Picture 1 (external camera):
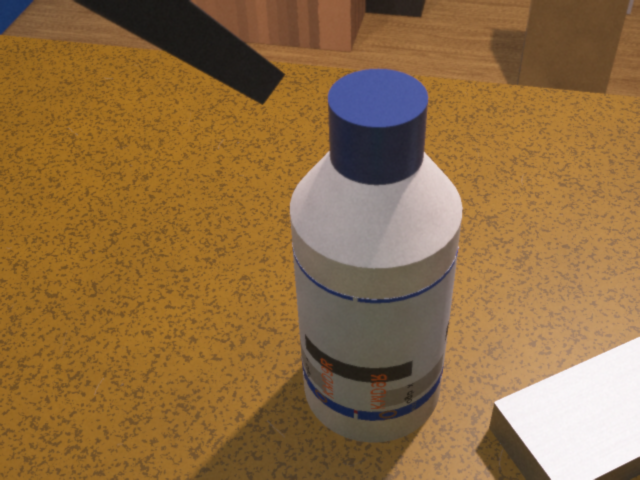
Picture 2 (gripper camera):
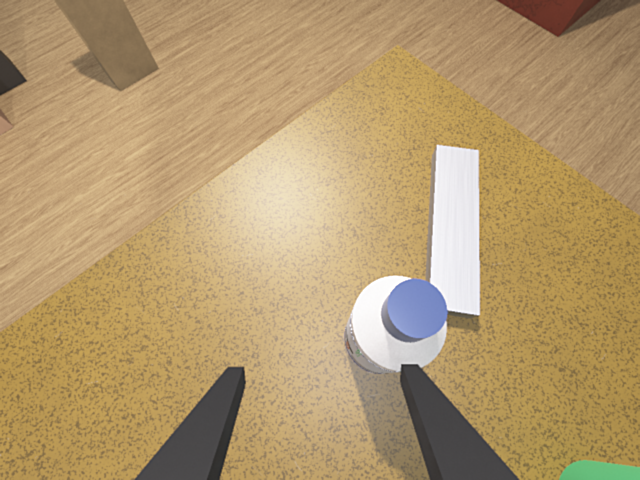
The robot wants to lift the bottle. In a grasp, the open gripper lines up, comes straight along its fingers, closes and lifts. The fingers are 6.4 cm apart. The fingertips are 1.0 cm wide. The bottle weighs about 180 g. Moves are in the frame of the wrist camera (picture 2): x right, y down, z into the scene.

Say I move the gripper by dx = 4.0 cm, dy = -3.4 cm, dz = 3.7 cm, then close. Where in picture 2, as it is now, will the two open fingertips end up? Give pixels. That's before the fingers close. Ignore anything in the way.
(337, 280) and (461, 278)

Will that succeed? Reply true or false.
true
